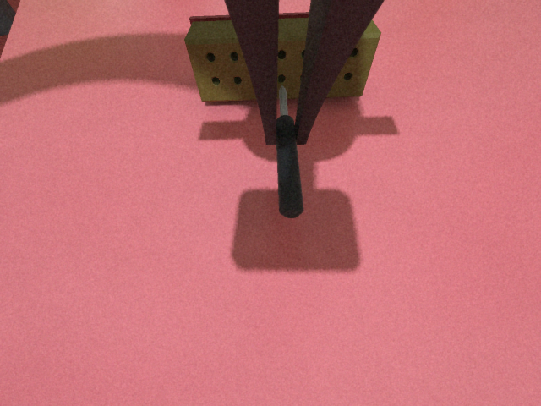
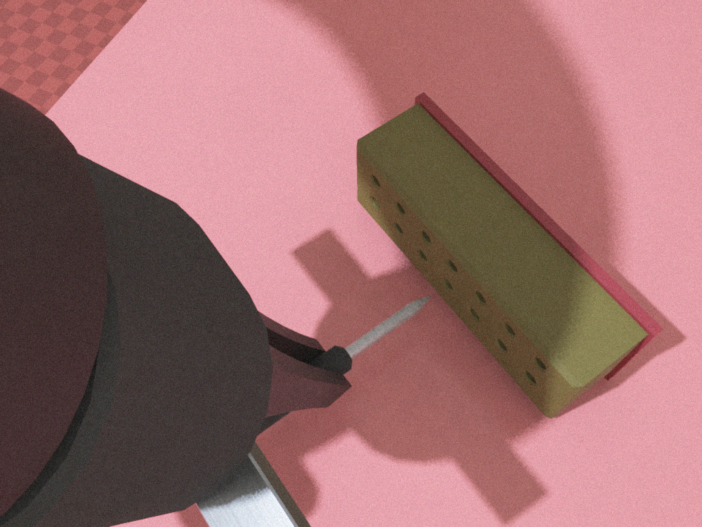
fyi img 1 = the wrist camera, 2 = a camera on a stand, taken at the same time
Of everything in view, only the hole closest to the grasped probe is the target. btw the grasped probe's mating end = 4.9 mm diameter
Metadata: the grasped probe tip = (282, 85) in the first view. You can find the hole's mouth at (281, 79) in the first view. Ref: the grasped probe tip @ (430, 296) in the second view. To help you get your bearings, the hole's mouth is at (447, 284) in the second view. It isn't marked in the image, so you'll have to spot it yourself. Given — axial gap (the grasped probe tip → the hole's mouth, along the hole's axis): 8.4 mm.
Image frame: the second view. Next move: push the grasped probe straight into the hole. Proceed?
Yes. It's lined up and straight, so guide it straight in.
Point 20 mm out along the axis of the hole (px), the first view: (282, 95)
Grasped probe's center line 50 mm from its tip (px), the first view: (285, 133)
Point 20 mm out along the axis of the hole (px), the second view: (405, 313)
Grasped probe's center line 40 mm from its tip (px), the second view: (343, 356)
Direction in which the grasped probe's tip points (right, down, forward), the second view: [0.81, -0.53, 0.25]
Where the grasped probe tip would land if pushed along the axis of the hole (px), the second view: (447, 284)
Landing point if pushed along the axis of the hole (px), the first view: (281, 79)
